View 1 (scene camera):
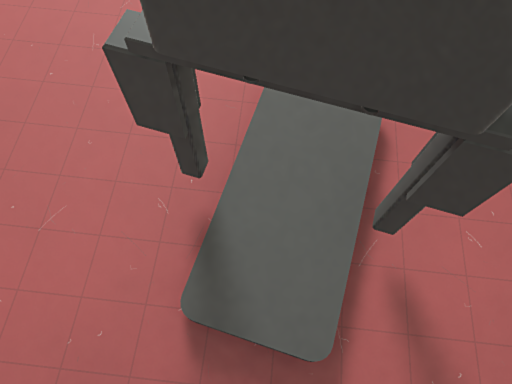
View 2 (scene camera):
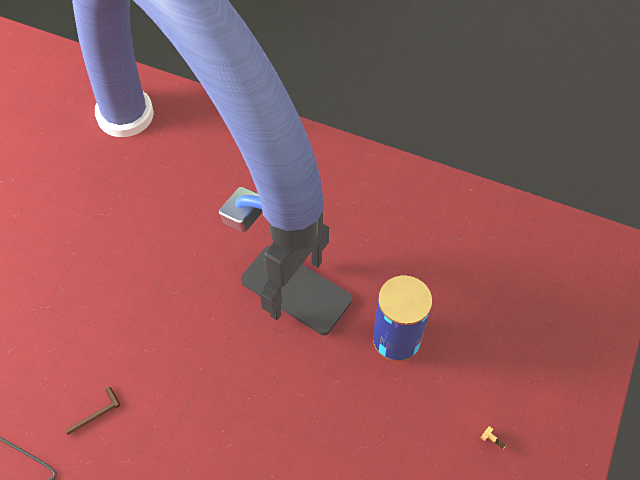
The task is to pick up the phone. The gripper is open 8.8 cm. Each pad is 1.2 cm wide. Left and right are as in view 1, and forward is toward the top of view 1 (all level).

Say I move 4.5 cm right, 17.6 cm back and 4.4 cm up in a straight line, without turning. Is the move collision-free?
No
